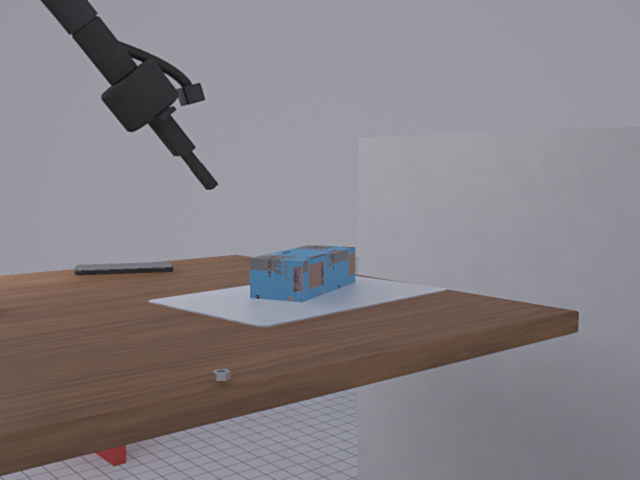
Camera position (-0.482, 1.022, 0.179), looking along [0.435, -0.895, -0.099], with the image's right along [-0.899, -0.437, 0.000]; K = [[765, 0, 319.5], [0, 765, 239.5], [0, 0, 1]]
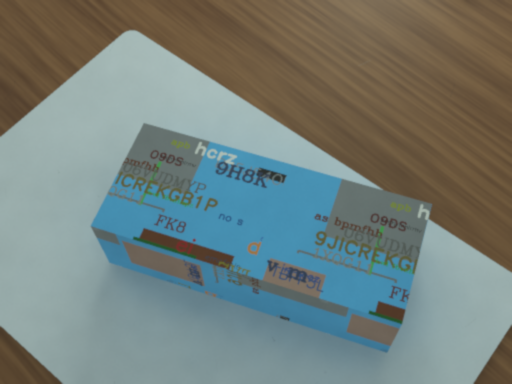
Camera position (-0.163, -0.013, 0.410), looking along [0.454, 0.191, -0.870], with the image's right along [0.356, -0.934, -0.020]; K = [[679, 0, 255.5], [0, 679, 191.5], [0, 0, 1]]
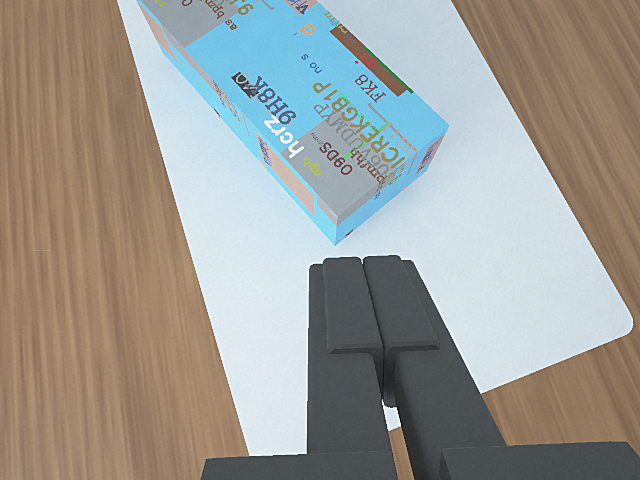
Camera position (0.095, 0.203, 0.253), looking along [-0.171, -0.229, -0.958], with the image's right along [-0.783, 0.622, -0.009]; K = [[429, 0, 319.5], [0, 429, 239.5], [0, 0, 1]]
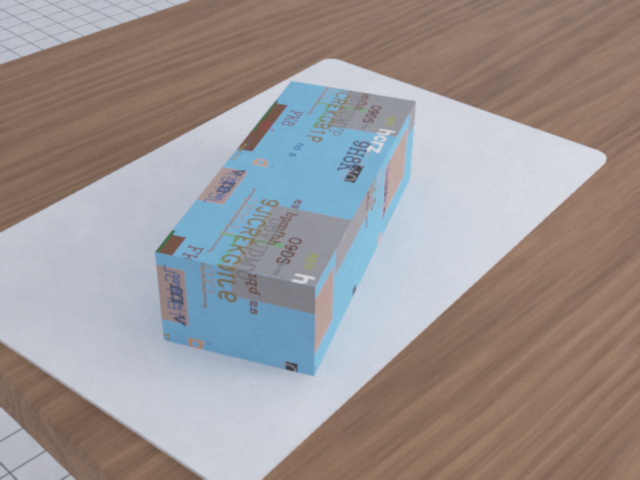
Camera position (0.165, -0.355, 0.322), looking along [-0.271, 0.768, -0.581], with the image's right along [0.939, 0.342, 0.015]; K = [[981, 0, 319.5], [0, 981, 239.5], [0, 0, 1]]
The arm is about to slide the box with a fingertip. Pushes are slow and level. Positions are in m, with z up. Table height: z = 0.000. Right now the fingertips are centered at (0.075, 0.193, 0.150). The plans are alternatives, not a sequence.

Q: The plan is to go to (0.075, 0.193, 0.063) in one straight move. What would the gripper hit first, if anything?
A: Nothing

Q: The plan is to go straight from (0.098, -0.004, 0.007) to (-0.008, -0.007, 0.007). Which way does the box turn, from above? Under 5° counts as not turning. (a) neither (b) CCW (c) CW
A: c

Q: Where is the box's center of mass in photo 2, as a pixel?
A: (262, 234)

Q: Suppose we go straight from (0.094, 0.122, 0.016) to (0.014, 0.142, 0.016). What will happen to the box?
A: It slides, and turns counterclockwise by about 20° (seen from above).

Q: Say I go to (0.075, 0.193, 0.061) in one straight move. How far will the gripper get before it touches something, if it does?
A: All the way

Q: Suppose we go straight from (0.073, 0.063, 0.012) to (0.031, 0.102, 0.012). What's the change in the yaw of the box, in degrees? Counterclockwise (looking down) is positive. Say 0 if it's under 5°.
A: 16

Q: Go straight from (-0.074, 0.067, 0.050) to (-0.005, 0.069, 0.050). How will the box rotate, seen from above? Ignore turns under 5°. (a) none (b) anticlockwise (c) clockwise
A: c

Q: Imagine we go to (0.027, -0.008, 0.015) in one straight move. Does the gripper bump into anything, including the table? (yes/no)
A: yes

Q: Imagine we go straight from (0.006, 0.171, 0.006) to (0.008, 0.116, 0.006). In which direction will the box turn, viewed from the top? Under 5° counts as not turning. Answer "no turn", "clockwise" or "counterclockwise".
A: no turn

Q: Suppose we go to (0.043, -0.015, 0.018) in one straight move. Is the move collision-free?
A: No

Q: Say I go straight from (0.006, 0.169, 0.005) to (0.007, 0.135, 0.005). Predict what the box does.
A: It slides along with almost no turn.

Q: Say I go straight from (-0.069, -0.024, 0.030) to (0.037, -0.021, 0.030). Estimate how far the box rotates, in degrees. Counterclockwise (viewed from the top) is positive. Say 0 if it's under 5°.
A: 41

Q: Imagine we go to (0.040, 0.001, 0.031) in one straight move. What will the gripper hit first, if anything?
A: The box
